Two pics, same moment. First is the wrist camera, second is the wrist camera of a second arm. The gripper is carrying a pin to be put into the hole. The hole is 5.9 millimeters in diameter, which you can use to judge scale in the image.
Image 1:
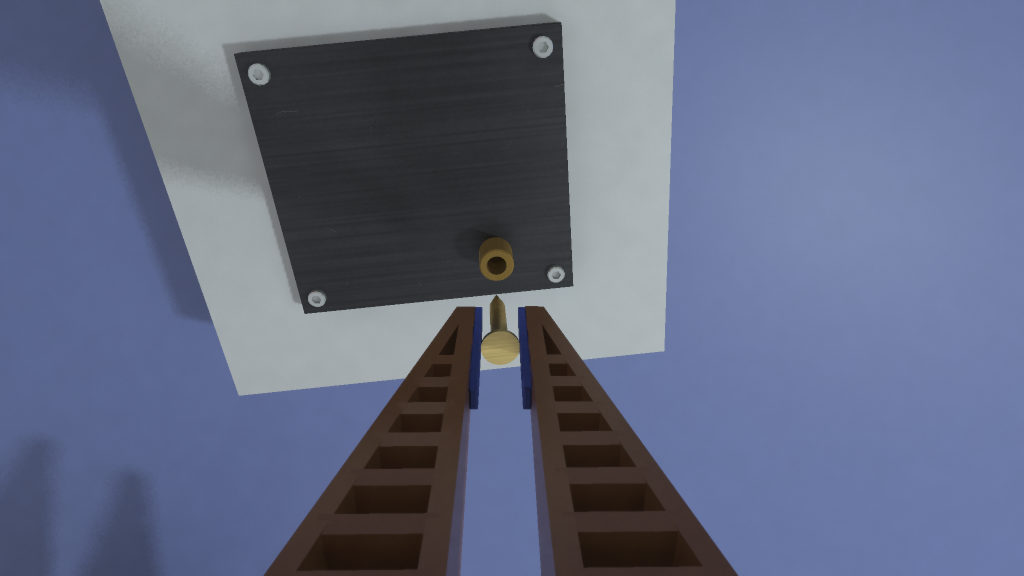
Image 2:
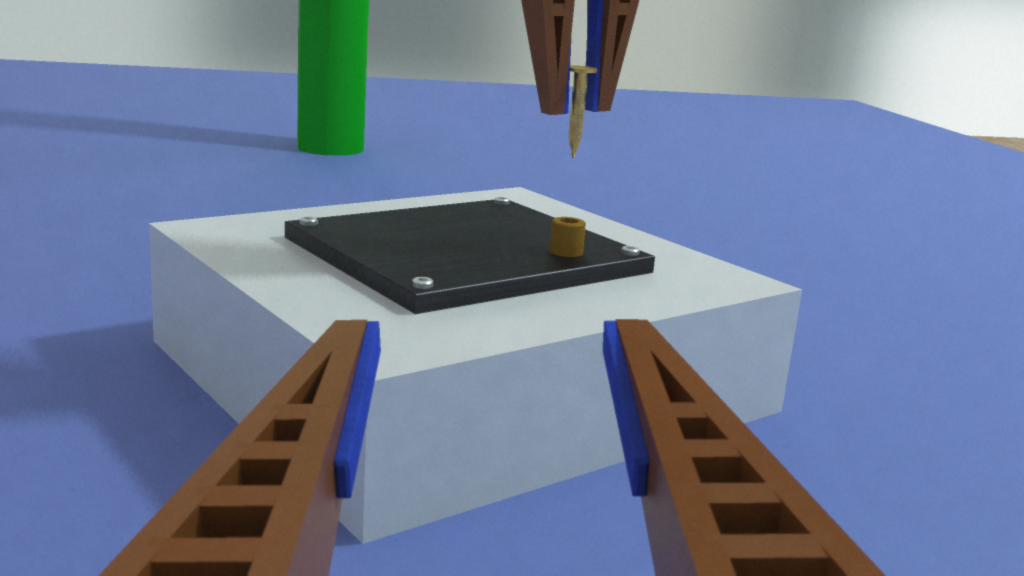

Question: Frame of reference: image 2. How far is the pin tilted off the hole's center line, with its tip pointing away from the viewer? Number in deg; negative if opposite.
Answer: 0

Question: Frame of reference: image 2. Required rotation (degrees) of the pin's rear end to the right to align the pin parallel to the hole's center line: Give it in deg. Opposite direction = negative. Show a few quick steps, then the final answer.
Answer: Tip at (573, 157)
20 mm back along its center line: (579, 89)
If it were straight, that would be at (579, 89)
The difference has a component of 0.0 px to the left
At about 3.45 px/mm, that's 0.0 / 3.45 = 0.0 mm
Its rear end leans asin(0.0 / 20) = 0° that way
Final answer: 0

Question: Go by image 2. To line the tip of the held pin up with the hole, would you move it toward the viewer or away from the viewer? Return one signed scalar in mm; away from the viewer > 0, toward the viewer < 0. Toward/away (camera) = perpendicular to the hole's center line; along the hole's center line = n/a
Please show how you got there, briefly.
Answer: Image 2: tip at (573, 157), hole at (569, 220)
Image 1: tip at (496, 296), hole at (496, 265)
Let g be the gap along the axis, d the offset away from image 2's camera, and s the offset to the right in image 2
s ≈ -0.5 mm
In image 2 it looks 18.6 mm out along the axis: 0.97 g + 0.25 d = 18.6
In image 1 it looks 8.1 mm out along the axis: 0.41 g - 0.7 d + 0.59 s = 8.1
Solving: g = 19.3 mm, d = -0.7 mm
Final answer: 0.7
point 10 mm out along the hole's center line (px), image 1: (497, 280)
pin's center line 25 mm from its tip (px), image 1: (500, 345)
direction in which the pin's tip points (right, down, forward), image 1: [-0.06, -0.44, 0.90]
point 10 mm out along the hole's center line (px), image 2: (572, 188)
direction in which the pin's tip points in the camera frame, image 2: [-0.07, 0.95, 0.31]
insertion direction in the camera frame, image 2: [-0.07, 0.95, 0.31]
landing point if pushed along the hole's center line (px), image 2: (567, 221)
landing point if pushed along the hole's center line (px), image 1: (494, 266)
